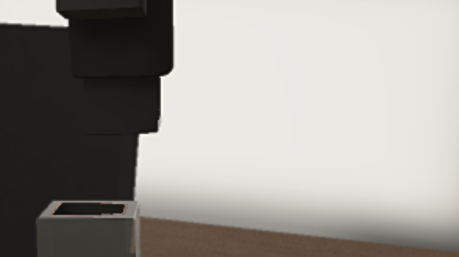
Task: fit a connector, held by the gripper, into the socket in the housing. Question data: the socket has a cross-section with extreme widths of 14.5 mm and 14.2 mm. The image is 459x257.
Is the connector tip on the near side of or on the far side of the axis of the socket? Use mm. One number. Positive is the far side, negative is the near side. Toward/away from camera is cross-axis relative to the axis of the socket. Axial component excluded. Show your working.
Tip at [124, 129], socket at [90, 208]
Gap along the axis ≈ 18.0 mm
Pushed straight in, it lands at [126, 217]
Its miss has a component of 9.3 px to the near side
Scale that way ≈ 0.91 px/mm
Offset = 9.3 / 0.91 = 10.2 mm
=> -10.2
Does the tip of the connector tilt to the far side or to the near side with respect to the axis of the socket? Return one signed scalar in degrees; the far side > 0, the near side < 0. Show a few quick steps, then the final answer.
If it were straight, the connector would be seen about 85° from end-on
It's seen about 80° from end-on
Its back end leans 85 - 80 = 5° to the near side, so its tip points to the far side
=> 5
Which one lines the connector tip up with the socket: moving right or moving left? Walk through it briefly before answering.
Tip at [124, 129], socket at [90, 208]
Gap along the axis ≈ 18.0 mm
Pushed straight in, it lands at [126, 217]
Its miss has a component of 35.9 px right
Scale that way ≈ 4.79 px/mm
Offset = 35.9 / 4.79 = 7.5 mm
=> left
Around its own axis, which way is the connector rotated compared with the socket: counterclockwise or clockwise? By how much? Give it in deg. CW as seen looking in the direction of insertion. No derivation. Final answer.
clockwise, 3 degrees
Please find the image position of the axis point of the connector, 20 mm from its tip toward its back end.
[122, 27]
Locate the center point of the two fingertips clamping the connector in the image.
[113, 27]
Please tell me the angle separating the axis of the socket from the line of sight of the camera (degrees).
79 degrees
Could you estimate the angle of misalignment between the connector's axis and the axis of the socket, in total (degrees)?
6 degrees
